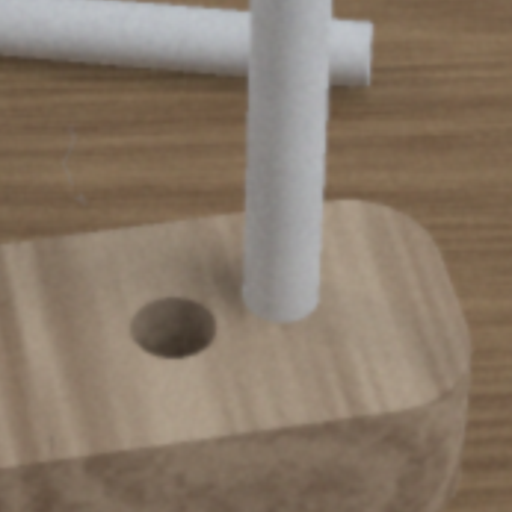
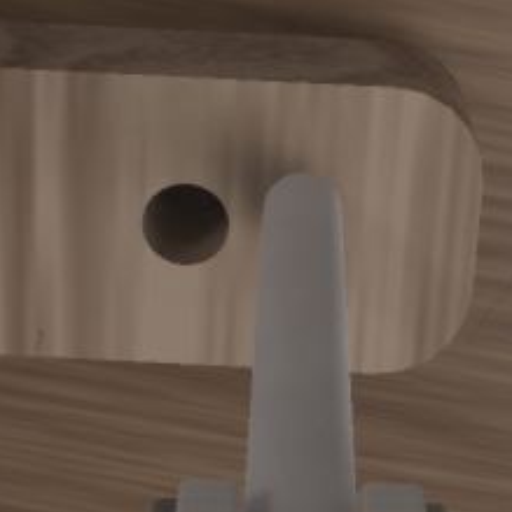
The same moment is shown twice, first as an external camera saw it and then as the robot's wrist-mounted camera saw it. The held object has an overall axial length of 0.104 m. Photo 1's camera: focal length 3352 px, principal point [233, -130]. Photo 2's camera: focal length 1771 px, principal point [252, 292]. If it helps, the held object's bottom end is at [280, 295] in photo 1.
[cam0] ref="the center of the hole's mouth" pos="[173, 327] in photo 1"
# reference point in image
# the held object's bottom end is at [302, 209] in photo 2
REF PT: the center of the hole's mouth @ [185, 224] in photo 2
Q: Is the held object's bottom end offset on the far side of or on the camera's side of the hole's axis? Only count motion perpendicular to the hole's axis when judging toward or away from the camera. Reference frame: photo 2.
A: Camera's side
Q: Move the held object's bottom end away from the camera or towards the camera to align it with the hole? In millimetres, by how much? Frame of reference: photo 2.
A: Away, 3.8 mm
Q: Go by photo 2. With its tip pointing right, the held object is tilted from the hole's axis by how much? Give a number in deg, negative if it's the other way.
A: 0
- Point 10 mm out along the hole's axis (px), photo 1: [173, 273]
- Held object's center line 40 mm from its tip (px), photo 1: [288, 67]
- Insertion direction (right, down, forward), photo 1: [-0.02, 0.79, 0.61]
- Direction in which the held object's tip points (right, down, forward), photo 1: [-0.02, 0.79, 0.61]
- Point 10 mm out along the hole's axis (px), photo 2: [180, 252]
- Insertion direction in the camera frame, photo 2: [0.03, -0.38, 0.92]
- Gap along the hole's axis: 0.1 mm
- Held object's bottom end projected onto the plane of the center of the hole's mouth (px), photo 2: [302, 208]
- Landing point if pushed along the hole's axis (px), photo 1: [280, 296]
